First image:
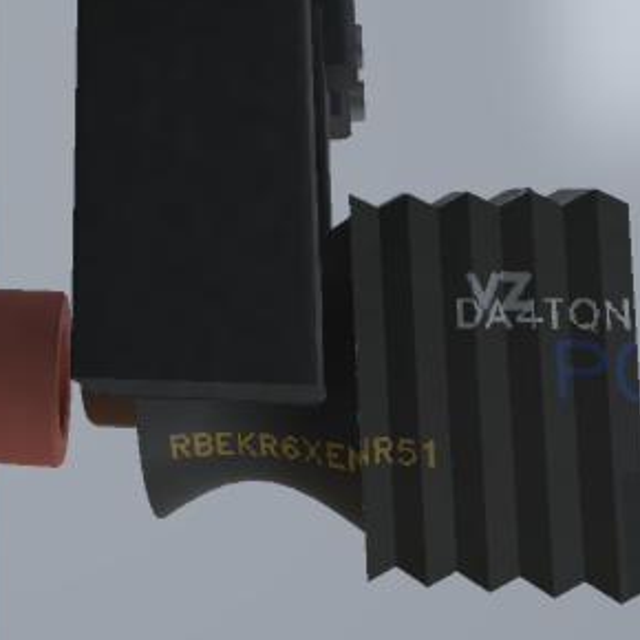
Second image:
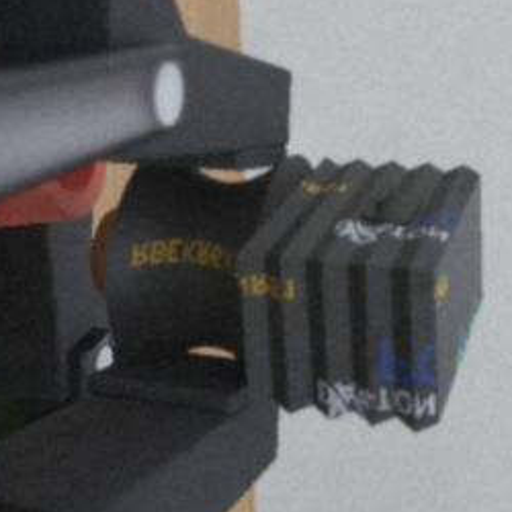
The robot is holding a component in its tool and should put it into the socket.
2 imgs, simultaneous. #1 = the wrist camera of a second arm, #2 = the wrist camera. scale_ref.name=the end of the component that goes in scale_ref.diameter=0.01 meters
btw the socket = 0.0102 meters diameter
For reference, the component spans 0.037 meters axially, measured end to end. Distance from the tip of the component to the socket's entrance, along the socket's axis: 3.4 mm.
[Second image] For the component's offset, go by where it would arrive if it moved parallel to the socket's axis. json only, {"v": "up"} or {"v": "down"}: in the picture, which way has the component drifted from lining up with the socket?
{"v": "down"}

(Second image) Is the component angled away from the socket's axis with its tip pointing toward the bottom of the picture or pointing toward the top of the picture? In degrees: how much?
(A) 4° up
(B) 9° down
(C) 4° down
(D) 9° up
D

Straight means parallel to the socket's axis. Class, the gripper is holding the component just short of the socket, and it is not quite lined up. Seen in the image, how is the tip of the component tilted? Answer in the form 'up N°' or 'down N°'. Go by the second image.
up 9°
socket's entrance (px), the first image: (64, 378)
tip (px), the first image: (92, 363)
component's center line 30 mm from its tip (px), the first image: (500, 374)
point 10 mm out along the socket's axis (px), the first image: (176, 384)
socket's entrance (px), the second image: (73, 145)
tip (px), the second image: (111, 252)
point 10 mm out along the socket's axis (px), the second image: (156, 136)
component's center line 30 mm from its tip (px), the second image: (385, 279)
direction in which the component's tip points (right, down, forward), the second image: [-0.94, -0.02, 0.35]
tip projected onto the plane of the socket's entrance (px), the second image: (84, 254)
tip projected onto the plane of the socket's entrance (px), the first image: (51, 361)
